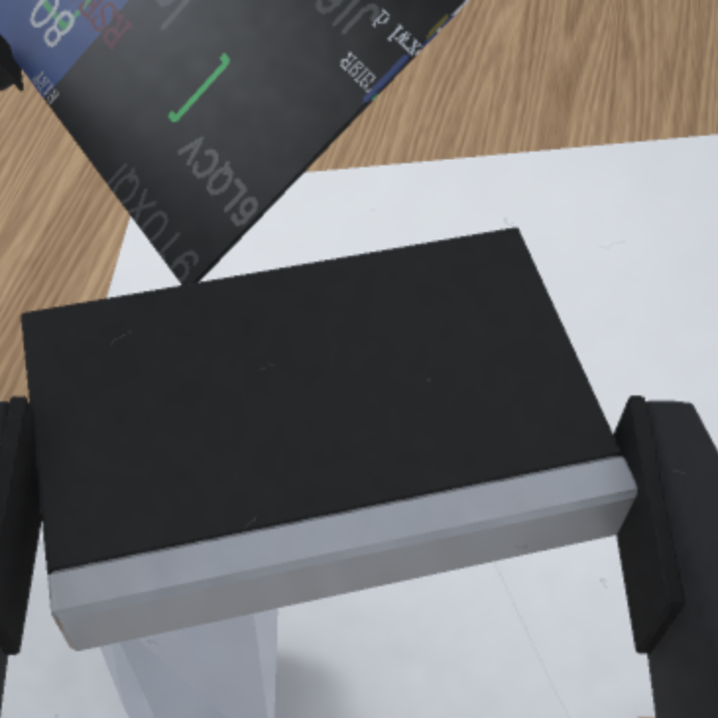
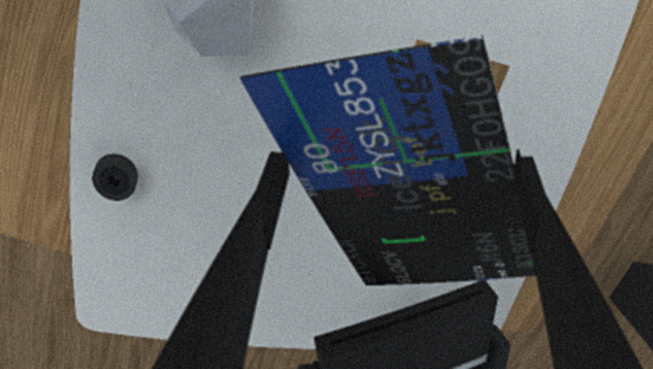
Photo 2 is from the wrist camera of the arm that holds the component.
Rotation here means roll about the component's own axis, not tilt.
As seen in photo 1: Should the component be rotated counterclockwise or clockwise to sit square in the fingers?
Clockwise

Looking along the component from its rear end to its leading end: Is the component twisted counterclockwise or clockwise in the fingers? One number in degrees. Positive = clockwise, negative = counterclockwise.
7

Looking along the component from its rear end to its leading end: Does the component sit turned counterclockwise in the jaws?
No

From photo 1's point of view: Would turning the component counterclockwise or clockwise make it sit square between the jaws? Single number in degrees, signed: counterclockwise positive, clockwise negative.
-7
